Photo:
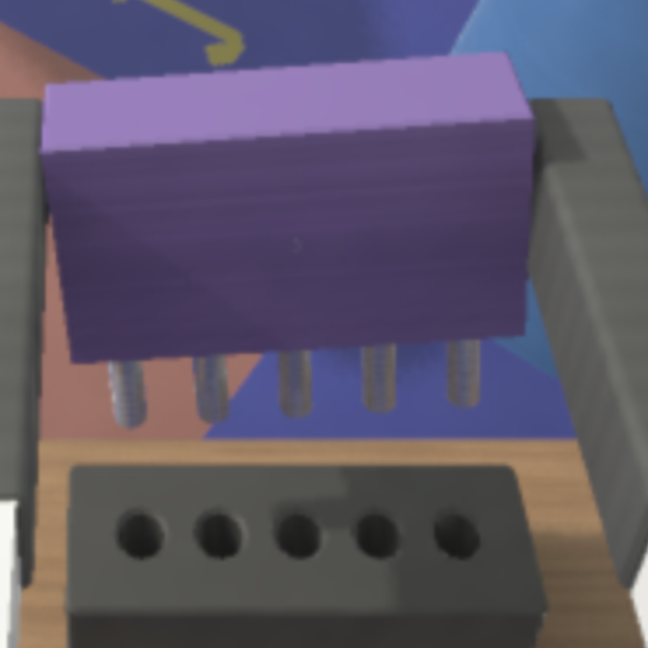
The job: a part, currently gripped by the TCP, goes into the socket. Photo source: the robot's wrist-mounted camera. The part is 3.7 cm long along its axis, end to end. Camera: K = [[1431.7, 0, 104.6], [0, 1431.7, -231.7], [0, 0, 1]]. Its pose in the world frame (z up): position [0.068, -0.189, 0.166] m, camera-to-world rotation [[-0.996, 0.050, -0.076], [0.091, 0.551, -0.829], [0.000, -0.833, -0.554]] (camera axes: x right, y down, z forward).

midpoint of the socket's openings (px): (299, 533)
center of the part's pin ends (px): (296, 405)
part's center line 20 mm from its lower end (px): (287, 247)
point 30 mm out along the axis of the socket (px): (324, 354)
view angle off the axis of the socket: 29°
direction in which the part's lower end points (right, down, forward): [0.09, 0.90, 0.42]
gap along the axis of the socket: 17 mm
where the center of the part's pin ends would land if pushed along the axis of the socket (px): (283, 501)
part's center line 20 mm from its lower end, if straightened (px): (312, 273)

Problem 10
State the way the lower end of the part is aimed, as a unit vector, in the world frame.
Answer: [-0.08, 0.16, -0.98]

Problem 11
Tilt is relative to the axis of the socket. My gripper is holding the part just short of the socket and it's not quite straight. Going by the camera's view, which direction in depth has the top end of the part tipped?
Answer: Away from the camera

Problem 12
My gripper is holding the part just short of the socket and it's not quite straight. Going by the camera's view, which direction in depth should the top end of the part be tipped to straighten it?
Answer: Toward the camera

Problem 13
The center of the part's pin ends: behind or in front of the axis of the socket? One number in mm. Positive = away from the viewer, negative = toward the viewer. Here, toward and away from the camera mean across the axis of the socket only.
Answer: 3

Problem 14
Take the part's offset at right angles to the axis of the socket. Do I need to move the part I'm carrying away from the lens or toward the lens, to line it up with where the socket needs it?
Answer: I need to move it toward the lens.

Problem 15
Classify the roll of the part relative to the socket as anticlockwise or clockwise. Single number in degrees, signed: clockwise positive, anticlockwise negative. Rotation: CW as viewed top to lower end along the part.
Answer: 0

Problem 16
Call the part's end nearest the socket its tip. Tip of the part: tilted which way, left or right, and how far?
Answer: 7° to the right

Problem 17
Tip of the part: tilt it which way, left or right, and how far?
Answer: 7° to the left

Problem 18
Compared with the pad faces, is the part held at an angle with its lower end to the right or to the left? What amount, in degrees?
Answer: right, 5°

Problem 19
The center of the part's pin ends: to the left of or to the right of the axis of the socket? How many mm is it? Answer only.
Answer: left, 2 mm

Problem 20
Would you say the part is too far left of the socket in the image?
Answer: Yes

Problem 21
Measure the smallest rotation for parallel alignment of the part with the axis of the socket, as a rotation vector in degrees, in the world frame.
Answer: [-9, -5, 0]
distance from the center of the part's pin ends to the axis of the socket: 4 mm
